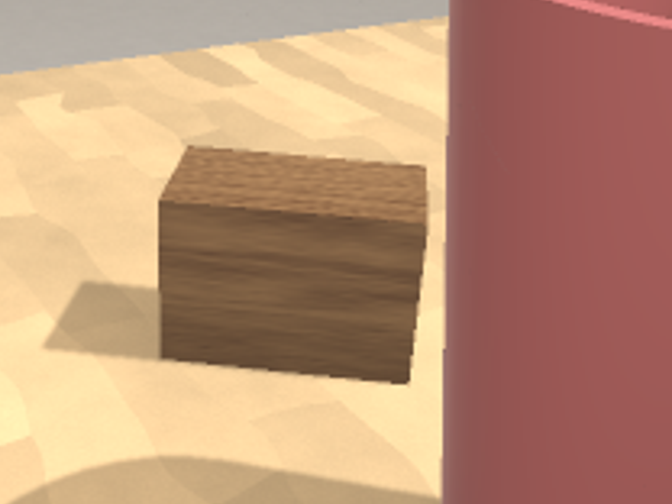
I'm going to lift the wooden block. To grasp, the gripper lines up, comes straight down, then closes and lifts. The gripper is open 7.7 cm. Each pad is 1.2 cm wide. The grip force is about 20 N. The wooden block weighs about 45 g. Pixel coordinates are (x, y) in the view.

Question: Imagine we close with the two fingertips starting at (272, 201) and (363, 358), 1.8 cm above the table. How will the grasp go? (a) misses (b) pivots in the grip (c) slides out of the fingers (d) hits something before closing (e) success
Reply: e
